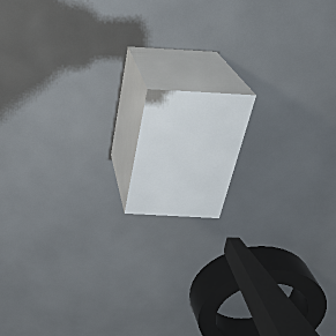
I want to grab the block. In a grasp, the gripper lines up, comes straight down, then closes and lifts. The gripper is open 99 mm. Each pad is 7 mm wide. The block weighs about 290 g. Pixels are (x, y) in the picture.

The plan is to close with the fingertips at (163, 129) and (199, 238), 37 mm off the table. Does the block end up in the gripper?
No.
